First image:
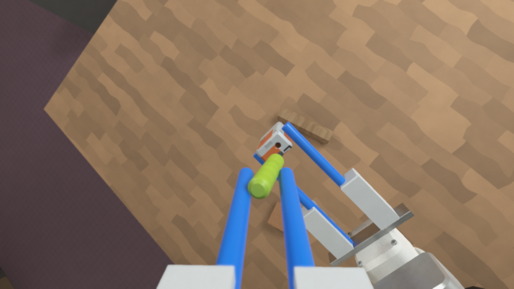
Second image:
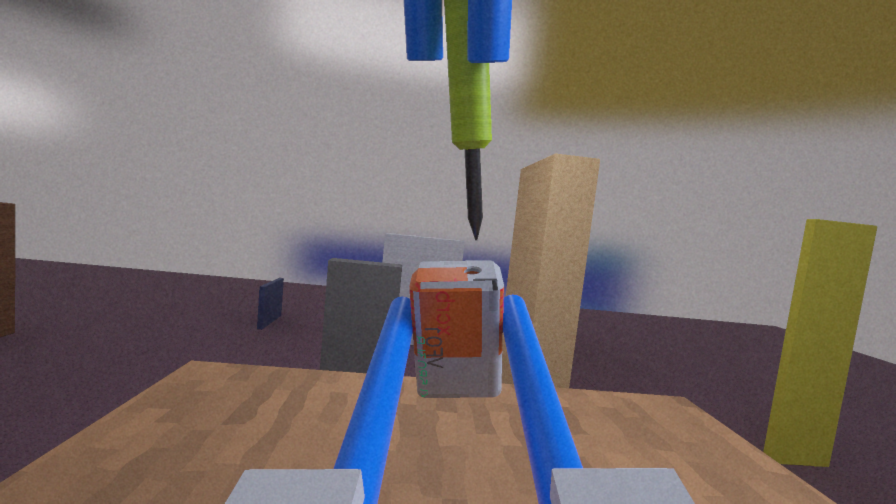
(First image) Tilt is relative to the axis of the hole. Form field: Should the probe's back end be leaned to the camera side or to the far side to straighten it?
The back end should be leaned 4° to the far side.
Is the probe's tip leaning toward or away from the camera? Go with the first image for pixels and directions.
It's leaning away from the camera.
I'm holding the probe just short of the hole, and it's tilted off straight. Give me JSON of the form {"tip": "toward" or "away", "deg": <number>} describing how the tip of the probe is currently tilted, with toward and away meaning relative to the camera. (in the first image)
{"tip": "away", "deg": 4}
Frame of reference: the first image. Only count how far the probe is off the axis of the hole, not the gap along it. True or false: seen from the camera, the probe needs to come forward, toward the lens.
True
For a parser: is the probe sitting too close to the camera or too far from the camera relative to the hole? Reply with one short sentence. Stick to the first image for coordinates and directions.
It is too far from the camera.
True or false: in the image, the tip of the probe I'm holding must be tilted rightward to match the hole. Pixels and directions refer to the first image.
False
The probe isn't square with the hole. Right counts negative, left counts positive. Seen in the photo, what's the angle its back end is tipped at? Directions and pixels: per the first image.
8°
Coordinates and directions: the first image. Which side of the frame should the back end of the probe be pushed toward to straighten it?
Right
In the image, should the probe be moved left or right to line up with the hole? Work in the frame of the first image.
Left
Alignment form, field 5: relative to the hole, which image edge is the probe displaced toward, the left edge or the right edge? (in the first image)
Right edge
